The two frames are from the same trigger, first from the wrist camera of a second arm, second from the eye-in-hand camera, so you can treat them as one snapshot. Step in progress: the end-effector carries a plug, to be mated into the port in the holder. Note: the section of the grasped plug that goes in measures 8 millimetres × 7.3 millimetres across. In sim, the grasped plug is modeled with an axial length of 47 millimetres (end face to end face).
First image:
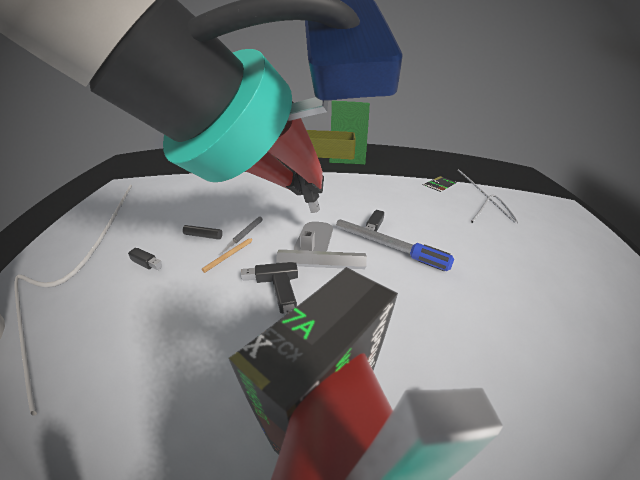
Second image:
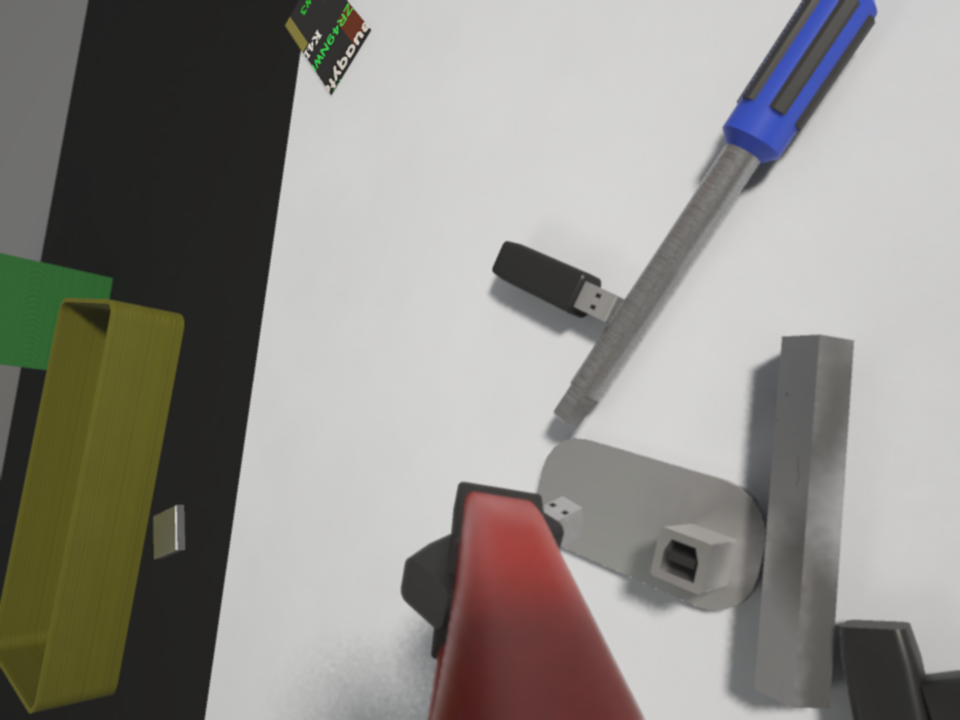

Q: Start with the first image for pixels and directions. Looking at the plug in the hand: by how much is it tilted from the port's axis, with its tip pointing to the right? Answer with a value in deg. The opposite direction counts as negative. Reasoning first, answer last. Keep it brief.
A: Tip at [315, 210]
20 mm back along its center line: [310, 192]
If it were straight, that would be at [316, 191]
The difference has a component of 5.9 px to the left
At about 1.08 px/mm, that's 5.9 / 1.08 = 5.5 mm
Its rear end leans asin(5.5 / 20) = 16° that way, so its tip points to the right
Answer: 16
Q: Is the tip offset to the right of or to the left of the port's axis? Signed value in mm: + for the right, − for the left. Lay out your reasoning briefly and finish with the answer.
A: Tip at [315, 210], port at [307, 233]
Gap along the axis ≈ 12.0 mm
Pushed straight in, it lands at [315, 221]
Its miss has a component of 8.1 px to the right
Scale that way ≈ 1.06 px/mm
Offset = 8.1 / 1.06 = 7.6 mm
Answer: 7.6
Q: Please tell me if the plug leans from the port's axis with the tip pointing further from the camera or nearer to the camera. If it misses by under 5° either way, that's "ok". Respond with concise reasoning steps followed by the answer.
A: If it were straight, the plug would be seen about 63° from end-on
It's seen about 66° from end-on
Its rear end leans 66 - 63 = 3° further from the camera, so its tip points nearer to the camera
Answer: ok
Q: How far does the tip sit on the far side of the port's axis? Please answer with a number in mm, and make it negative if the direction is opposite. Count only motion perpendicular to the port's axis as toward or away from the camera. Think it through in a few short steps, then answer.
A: The first image: tip at [315, 210], port at [307, 233]
The second image: tip at [569, 514], port at [680, 559]
Let g be the gap along the axis, d the offset away from the first image's camera, and s the offset to the right in the first image
s ≈ 7.6 mm
In the first image it looks 21.7 mm out along the axis: 0.85 g + 0.53 d - 0.01 s = 21.7
In the second image it looks 21.5 mm out along the axis: 0.41 g + 0.86 d - 0.31 s = 21.5
Solving: g = 11.8 mm, d = 22.1 mm
Answer: 22.1
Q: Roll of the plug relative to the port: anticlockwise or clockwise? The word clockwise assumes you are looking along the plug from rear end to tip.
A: Clockwise
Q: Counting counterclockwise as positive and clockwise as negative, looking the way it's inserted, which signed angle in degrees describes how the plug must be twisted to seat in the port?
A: 11°
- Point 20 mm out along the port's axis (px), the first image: [307, 214]
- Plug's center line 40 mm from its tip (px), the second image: [448, 579]
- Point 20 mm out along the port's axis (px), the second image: [638, 568]
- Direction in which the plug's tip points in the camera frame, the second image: [0.67, -0.13, 0.73]
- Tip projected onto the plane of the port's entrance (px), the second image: [595, 513]
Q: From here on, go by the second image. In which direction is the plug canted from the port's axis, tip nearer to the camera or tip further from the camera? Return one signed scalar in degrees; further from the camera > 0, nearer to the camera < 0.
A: -6
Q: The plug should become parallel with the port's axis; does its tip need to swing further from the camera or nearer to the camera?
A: Further
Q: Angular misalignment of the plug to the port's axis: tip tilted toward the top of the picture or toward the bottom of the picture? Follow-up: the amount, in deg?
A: Up, 15°
